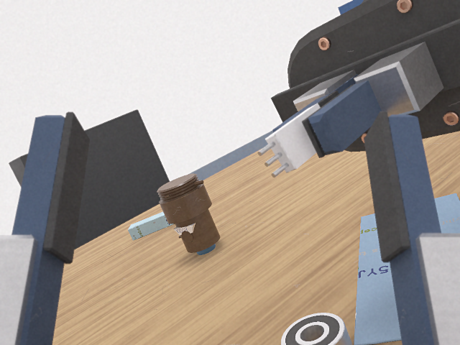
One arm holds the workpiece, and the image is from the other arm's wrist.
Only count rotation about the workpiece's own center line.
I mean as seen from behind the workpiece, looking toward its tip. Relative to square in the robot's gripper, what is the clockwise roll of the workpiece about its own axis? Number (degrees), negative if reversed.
7.9
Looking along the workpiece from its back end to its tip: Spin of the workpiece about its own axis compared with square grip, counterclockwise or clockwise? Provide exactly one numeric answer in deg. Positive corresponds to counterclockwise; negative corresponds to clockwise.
-7.9
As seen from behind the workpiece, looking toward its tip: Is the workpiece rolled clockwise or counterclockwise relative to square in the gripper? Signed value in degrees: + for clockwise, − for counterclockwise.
7.9
